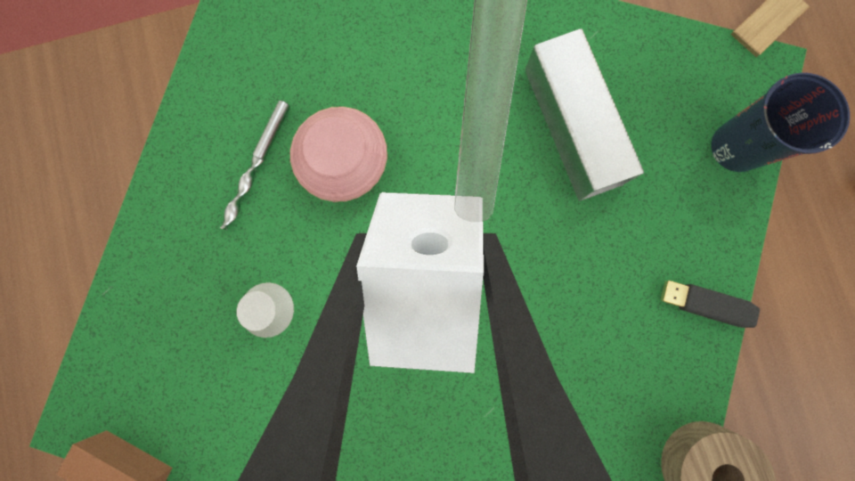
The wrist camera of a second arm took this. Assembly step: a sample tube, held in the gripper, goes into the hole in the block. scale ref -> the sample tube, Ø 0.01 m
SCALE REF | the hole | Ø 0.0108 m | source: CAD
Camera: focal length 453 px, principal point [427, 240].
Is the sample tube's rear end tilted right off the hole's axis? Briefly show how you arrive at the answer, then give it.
Tip at [473, 212]
30 mm back along its center line: [487, 97]
If it were straight, that would be at [480, 97]
The difference has a component of 7.4 px right
At about 4.63 px/mm, that's 7.4 / 4.63 = 1.6 mm
Its rear end leans asin(1.6 / 30) = 3° that way, so its tip points left
Answer: Yes
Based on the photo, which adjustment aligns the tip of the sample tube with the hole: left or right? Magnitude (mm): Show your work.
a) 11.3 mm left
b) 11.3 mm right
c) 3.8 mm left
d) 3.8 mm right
Tip at [473, 212], hole at [429, 240]
Gap along the axis ≈ 12.5 mm
Pushed straight in, it lands at [470, 250]
Its miss has a component of 40.8 px right
Scale that way ≈ 3.6 px/mm
Offset = 40.8 / 3.6 = 11.3 mm
Answer: a
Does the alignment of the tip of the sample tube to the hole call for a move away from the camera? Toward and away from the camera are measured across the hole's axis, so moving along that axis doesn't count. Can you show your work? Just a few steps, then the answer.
Tip at [473, 212], hole at [429, 240]
Gap along the axis ≈ 12.5 mm
Pushed straight in, it lands at [470, 250]
Its miss has a component of 8.0 px towards the camera
Scale that way ≈ 2.22 px/mm
Offset = 8.0 / 2.22 = 3.6 mm
Answer: Yes
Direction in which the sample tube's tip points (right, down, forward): [-0.05, 0.79, 0.61]
